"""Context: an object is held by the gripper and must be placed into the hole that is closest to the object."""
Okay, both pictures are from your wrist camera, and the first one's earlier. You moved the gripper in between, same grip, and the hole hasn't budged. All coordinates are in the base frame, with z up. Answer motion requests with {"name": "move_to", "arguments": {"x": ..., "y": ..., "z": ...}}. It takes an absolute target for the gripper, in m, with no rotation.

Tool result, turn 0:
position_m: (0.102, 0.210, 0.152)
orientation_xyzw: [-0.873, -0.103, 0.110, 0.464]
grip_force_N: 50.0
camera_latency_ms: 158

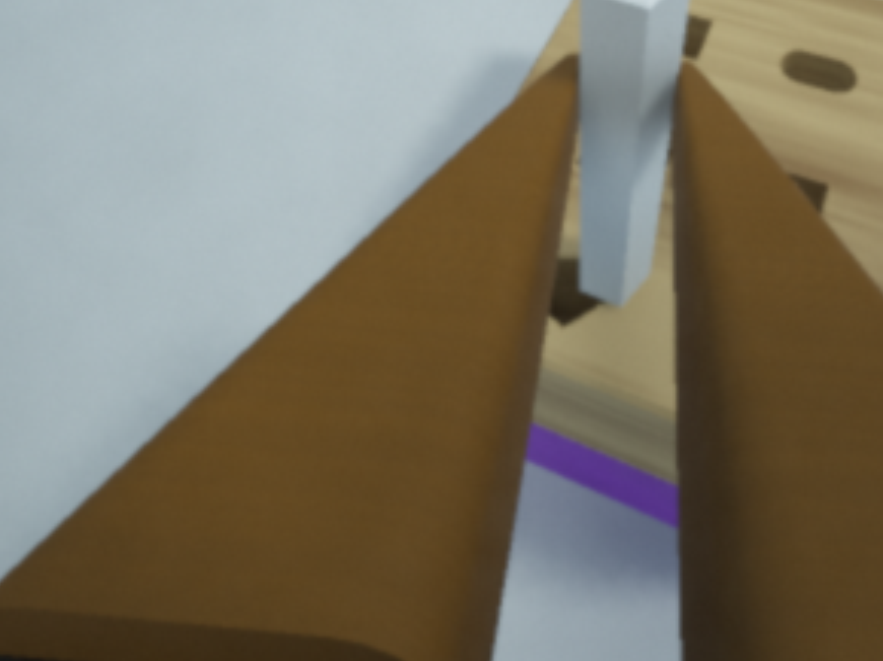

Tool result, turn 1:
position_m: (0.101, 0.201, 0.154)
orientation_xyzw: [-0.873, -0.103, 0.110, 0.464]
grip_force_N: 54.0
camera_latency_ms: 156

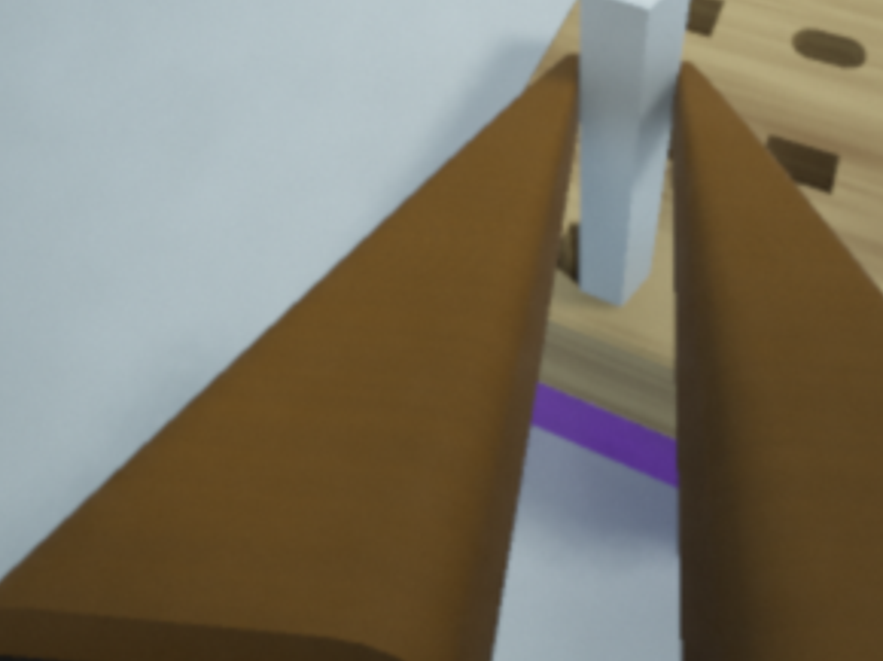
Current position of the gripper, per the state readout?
(0.101, 0.201, 0.154)
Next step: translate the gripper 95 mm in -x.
{"name": "move_to", "arguments": {"x": 0.006, "y": 0.201, "z": 0.154}}
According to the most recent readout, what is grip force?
54.0 N
